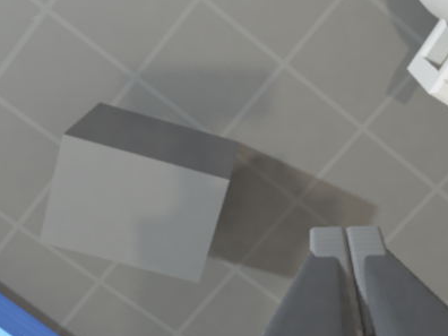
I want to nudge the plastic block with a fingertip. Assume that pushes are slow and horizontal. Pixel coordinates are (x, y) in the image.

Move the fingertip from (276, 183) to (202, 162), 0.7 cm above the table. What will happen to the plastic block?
It slides, and turns counterclockwise by about 20° (seen from above).
